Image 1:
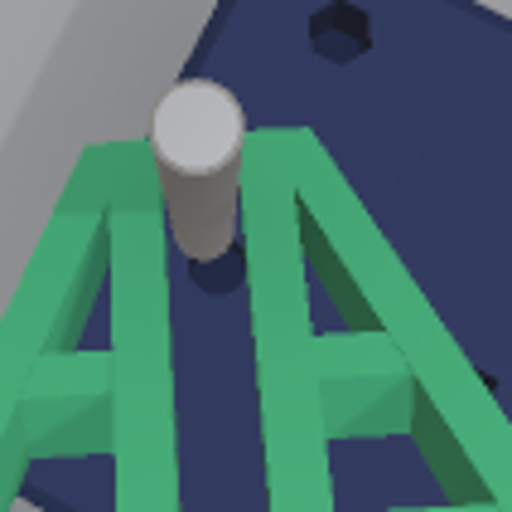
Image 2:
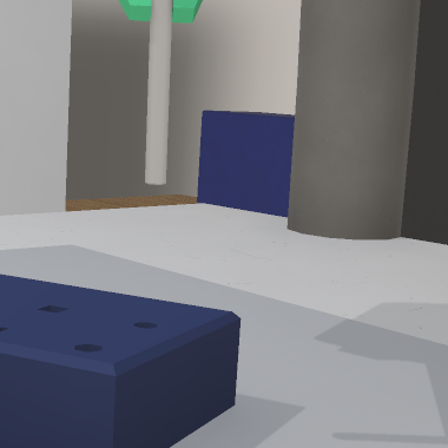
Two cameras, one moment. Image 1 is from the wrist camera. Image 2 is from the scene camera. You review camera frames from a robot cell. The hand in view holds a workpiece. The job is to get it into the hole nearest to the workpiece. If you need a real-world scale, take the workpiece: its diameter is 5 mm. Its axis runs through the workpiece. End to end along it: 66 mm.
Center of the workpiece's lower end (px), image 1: [203, 230]
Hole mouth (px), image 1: [217, 265]
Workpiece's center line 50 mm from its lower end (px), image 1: [198, 162]
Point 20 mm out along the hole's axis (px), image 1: [214, 252]
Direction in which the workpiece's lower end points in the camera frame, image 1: [0.07, 0.11, 0.99]
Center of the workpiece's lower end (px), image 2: [155, 183]
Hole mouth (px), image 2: [145, 325]
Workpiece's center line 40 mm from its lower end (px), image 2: [161, 8]
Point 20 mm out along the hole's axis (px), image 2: [149, 244]
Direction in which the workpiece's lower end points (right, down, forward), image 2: [-0.04, 0.98, 0.20]
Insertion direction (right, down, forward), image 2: [-0.06, 0.98, 0.19]
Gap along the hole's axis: 35 mm
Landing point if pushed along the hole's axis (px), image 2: [148, 326]
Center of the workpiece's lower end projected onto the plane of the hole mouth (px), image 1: [211, 257]
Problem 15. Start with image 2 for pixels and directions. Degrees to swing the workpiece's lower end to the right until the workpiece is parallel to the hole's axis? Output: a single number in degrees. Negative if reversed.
-1
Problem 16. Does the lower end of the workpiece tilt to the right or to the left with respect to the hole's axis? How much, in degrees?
Right, 1 degree
